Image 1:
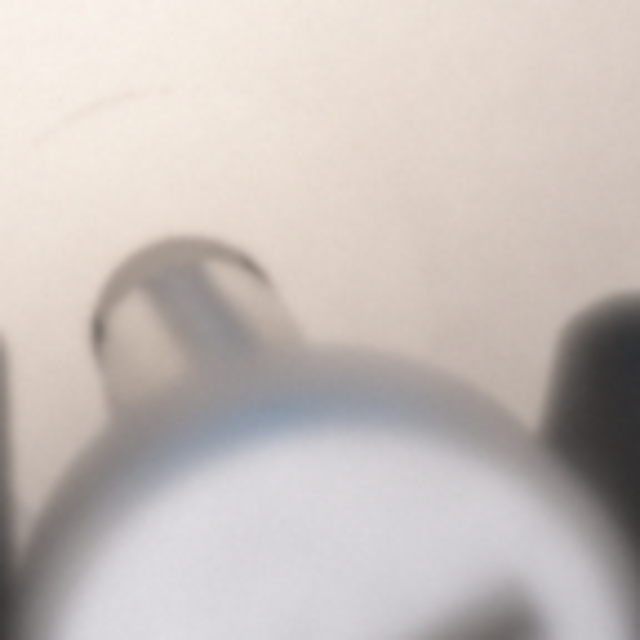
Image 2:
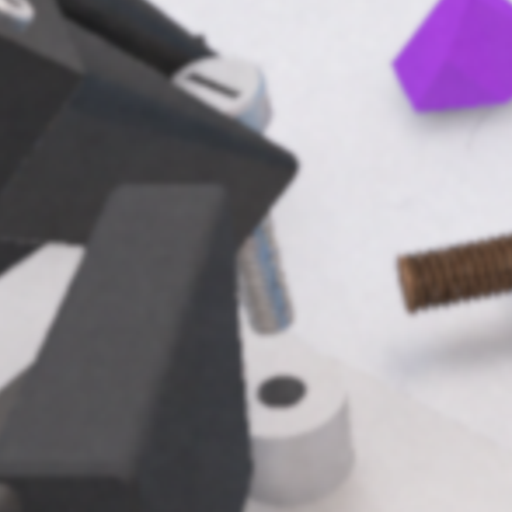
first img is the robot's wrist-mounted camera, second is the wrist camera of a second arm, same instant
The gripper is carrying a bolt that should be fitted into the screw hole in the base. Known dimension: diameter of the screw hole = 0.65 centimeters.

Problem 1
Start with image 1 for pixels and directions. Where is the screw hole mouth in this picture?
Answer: [187, 330]
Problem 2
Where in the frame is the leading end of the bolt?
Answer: [199, 358]
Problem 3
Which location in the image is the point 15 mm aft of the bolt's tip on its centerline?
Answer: [242, 467]
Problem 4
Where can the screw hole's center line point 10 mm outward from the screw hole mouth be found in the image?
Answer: [197, 358]
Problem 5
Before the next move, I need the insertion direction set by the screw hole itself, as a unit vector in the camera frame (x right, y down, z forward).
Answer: [0.04, -0.15, 0.99]
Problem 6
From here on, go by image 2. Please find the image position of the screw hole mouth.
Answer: [281, 391]
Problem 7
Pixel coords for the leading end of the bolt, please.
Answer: [272, 320]
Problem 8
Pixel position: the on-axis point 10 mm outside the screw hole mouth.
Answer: [272, 330]
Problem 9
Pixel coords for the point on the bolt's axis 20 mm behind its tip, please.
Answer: [239, 192]
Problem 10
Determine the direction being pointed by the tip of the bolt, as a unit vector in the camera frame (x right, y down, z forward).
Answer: [0.09, 0.71, 0.70]
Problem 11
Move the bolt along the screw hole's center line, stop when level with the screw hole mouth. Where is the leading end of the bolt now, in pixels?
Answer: [282, 391]
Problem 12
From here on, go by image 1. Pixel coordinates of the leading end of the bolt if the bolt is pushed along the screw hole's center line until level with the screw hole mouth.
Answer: [187, 326]
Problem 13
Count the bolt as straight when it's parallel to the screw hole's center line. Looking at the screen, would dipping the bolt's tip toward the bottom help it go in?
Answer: Yes
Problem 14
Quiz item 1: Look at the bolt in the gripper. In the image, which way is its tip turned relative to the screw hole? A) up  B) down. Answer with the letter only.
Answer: A
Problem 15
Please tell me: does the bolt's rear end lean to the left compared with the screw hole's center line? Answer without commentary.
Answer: no
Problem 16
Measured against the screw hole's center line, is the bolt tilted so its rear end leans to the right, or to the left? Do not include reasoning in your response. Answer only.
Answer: right
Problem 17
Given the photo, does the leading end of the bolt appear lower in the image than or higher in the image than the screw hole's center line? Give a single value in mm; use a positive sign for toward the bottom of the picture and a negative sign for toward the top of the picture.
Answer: -0.1
